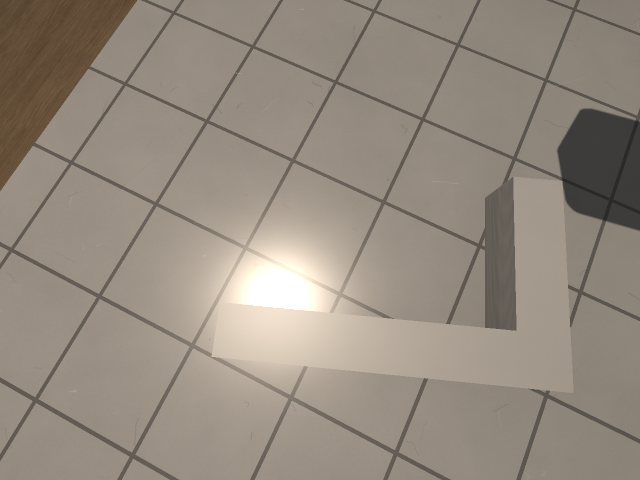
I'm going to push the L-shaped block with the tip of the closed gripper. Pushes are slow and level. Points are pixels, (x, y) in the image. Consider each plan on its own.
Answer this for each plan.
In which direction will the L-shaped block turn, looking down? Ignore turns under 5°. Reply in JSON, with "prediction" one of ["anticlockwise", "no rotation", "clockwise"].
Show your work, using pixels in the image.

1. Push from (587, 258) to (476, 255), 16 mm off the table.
Center of mass: (430, 315)
Looking along the push, its line passes 27 mm right of the center of mass.
Pushing on the right turns it counterclockwise.
Answer: {"prediction": "anticlockwise"}

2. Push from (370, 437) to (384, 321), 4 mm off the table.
Center of mass: (430, 315)
Looking along the push, its line passes 18 mm left of the center of mass.
Pushing on the left turns it clockwise.
Answer: {"prediction": "clockwise"}

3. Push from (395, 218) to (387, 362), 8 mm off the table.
Center of mass: (430, 315)
Looking along the push, its line passes 17 mm right of the center of mass.
Pushing on the right turns it counterclockwise.
Answer: {"prediction": "anticlockwise"}

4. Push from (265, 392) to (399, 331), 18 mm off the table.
Center of mass: (430, 315)
The line of the push goes through the center of mass.
The fingertip meets that side 61° from head-on, so it slides along it, and the force ends up left of the center of mass.
That turns it clockwise.
Answer: {"prediction": "clockwise"}

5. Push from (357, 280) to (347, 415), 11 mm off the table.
Center of mass: (430, 315)
Looking along the push, its line passes 33 mm right of the center of mass.
Pushing on the right turns it counterclockwise.
Answer: {"prediction": "anticlockwise"}

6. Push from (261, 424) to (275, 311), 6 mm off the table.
Center of mass: (430, 315)
Looking along the push, its line passes 70 mm left of the center of mass.
Pushing on the left turns it clockwise.
Answer: {"prediction": "clockwise"}
